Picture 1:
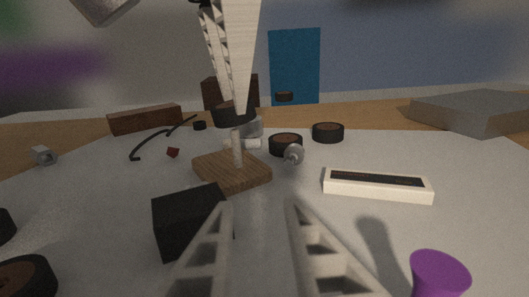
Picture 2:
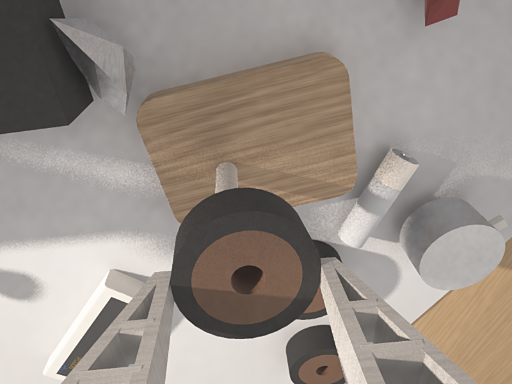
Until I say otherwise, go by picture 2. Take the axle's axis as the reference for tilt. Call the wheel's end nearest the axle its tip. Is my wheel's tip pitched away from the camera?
Yes.
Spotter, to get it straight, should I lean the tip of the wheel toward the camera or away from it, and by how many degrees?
Toward the camera, 9°
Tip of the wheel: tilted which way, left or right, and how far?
3° to the left
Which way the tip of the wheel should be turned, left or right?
It should be turned to the right.
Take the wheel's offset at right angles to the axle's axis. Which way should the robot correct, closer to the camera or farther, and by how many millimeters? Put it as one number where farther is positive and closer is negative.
-3 mm
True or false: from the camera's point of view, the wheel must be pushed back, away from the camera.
False
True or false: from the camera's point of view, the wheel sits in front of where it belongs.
False
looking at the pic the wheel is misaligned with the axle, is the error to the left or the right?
to the right
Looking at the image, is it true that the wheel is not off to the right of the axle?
No
